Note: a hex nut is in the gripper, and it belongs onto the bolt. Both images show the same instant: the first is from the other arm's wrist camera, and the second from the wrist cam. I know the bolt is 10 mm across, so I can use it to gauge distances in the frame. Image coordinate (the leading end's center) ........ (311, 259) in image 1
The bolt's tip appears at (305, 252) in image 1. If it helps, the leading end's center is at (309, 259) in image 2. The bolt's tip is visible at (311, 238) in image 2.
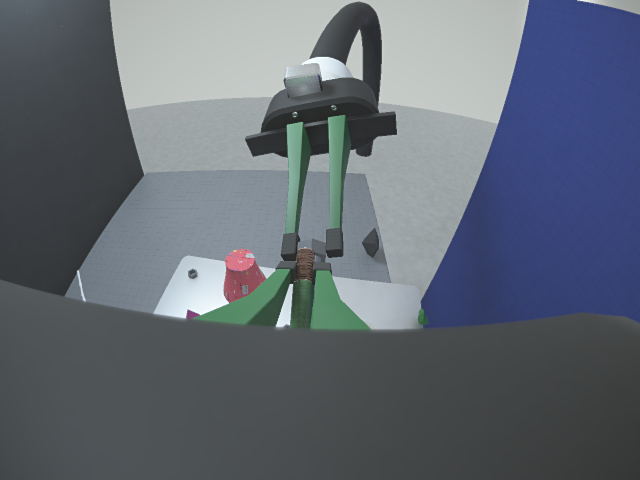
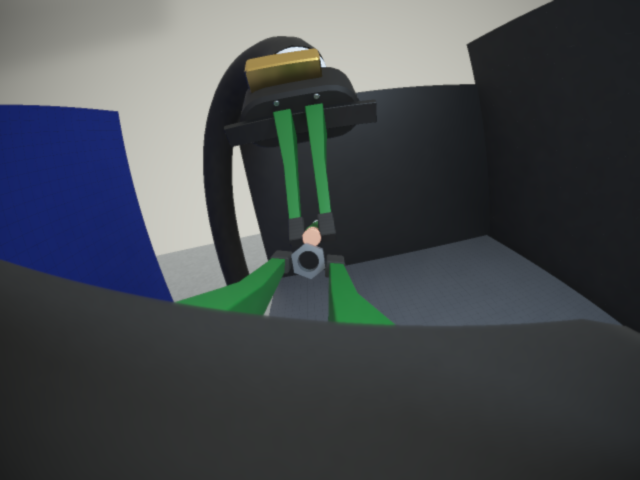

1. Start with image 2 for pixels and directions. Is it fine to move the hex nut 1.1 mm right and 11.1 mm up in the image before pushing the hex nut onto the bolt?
No. Tilt the hex nut's back end 3° down in the image, pivoting on its leading end. Then make that move, and guide it straight on.
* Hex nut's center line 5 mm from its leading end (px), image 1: (311, 251)
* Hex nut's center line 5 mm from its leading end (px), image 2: (308, 260)
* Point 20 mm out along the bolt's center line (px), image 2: (308, 242)
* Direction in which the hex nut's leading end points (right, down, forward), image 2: [0.02, -0.06, 1.00]
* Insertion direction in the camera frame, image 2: [0.03, -0.11, 0.99]
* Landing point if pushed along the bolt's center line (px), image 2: (309, 258)
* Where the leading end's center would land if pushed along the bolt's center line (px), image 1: (311, 262)
